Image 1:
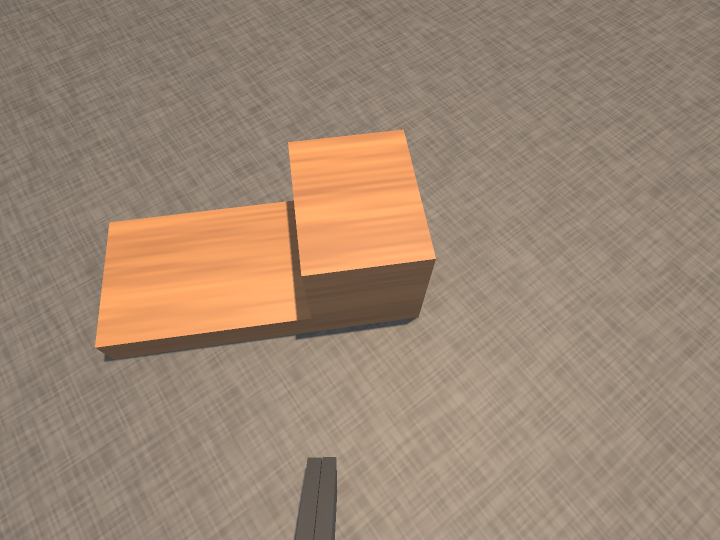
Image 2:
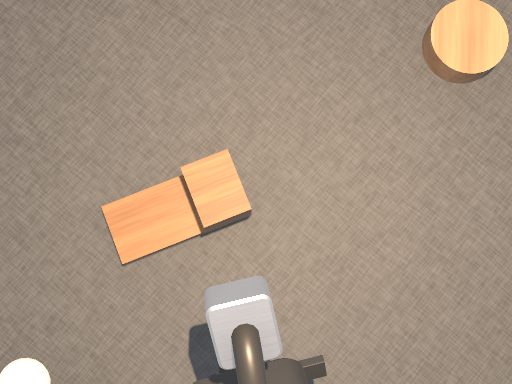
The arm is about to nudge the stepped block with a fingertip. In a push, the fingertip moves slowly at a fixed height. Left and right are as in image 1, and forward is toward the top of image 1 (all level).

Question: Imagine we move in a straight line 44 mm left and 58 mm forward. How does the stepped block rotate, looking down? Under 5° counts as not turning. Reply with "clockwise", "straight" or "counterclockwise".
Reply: clockwise
